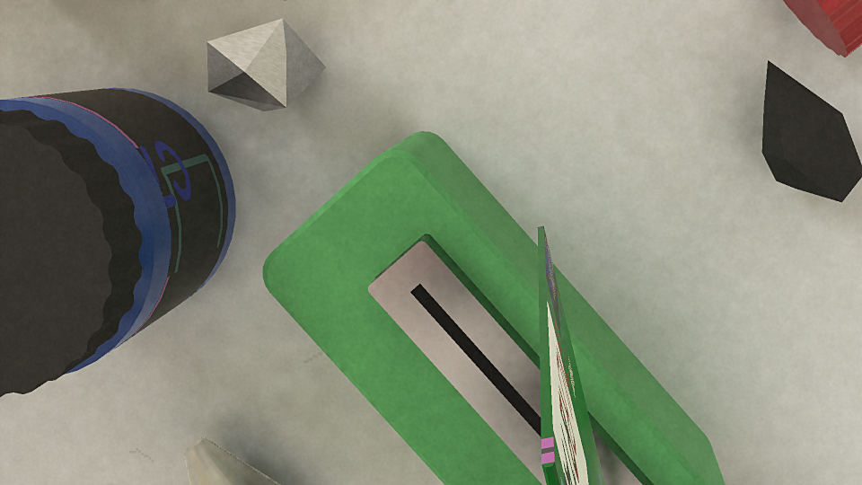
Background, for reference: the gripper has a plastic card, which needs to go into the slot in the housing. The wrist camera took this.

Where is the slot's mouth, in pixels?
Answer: (530, 416)
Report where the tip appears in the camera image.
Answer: (582, 400)
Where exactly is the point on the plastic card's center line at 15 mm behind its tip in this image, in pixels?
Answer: (586, 439)
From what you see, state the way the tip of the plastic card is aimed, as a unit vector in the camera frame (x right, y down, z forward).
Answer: [0.09, -0.20, 0.98]
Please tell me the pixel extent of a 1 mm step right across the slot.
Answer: 6.3
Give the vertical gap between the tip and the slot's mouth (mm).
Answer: 11.2
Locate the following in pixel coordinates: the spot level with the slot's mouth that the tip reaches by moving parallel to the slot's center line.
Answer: (581, 378)
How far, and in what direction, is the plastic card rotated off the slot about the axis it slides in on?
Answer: 28.0 degrees clockwise
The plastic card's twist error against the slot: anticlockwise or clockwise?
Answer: The twist error is clockwise.
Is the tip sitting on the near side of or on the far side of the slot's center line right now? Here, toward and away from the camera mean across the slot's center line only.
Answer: Near side
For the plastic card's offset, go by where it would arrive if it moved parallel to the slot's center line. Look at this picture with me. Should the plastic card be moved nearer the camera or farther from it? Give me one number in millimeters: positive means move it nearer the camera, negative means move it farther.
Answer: -6.6 mm
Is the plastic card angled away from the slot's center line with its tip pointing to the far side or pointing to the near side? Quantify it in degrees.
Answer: 1.3° to the near side
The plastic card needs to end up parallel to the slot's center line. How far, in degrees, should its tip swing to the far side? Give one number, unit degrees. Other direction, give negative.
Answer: 1.3
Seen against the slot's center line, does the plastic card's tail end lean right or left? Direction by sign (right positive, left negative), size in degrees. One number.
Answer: 1.6
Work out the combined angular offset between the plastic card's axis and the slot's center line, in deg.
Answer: 2.1
